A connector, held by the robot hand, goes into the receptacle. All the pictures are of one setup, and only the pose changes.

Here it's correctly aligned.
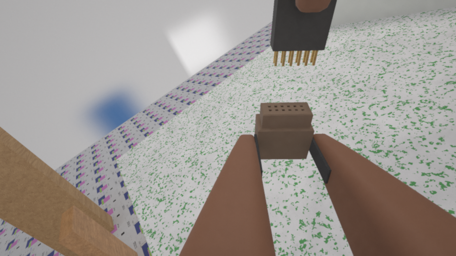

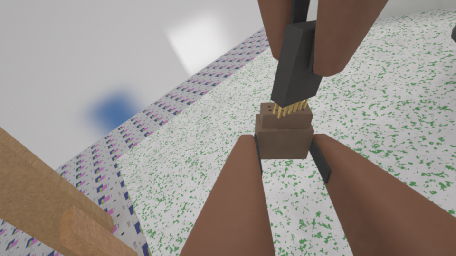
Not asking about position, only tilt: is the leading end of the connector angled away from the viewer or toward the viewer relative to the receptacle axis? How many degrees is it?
0°
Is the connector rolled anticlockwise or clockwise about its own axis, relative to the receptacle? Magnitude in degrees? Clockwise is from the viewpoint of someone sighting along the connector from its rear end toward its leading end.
Anticlockwise, 33°
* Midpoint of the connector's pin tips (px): (289, 110)
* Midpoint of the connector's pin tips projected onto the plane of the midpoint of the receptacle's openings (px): (288, 116)
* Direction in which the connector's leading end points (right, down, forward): [-0.06, 0.75, 0.66]

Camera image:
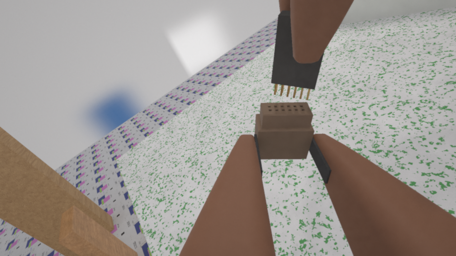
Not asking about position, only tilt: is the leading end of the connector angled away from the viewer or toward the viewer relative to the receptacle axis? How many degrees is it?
0°
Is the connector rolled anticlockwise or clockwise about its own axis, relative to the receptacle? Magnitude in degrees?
Clockwise, 20°
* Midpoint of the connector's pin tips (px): (291, 95)
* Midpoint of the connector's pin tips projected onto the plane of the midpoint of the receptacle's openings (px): (289, 101)
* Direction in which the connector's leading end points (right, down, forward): [0.03, 0.77, 0.64]

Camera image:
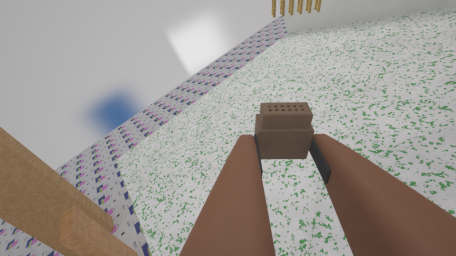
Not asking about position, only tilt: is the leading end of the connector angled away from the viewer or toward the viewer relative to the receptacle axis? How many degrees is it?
Away, 4°
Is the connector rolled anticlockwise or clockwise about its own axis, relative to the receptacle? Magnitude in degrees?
0°
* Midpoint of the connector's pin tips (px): (294, 13)
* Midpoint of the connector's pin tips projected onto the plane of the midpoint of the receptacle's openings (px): (280, 107)
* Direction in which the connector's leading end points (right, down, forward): [0.12, 0.73, 0.67]

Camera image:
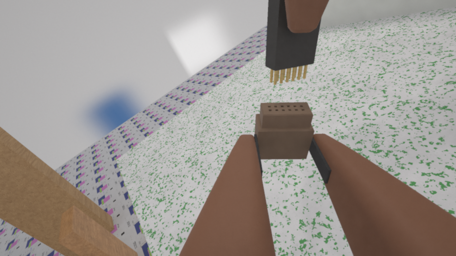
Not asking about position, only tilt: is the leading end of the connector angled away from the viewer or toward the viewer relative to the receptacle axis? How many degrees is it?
Toward, 7°
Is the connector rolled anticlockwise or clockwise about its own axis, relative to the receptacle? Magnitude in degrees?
Anticlockwise, 24°
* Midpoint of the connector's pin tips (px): (287, 80)
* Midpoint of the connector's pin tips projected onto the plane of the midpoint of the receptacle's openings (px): (283, 105)
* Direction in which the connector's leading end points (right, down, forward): [0.04, 0.84, 0.53]

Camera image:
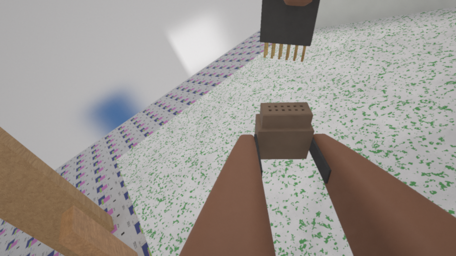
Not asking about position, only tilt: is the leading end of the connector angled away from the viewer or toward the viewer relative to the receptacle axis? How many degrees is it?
Toward, 2°
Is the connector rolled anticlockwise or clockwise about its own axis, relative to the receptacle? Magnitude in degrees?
Clockwise, 20°
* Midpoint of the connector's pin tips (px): (283, 58)
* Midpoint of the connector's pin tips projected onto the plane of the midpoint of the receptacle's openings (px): (277, 104)
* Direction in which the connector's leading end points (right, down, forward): [0.03, 0.79, 0.62]

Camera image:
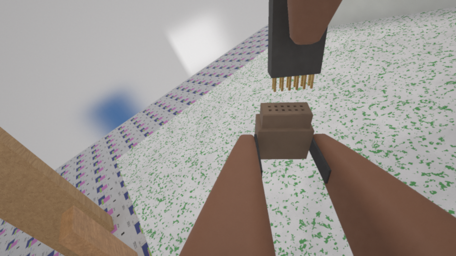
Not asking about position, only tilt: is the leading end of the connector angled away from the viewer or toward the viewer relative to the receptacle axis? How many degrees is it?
Toward, 5°
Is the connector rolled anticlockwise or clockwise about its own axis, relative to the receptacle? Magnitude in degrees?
Anticlockwise, 3°
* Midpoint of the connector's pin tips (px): (291, 88)
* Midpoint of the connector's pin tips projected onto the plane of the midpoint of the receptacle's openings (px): (287, 112)
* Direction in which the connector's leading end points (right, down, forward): [0.08, 0.83, 0.55]

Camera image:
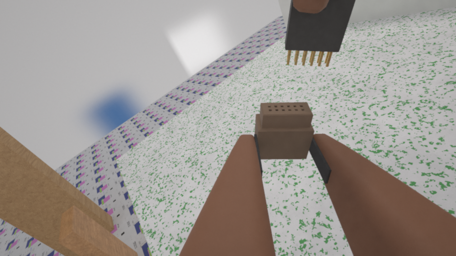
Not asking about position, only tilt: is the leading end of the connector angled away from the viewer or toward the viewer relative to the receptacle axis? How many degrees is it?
Away, 3°
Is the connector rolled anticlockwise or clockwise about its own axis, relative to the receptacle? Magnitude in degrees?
Clockwise, 9°
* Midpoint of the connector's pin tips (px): (306, 63)
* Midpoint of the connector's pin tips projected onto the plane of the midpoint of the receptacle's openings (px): (297, 108)
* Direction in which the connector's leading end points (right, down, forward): [0.03, 0.74, 0.68]
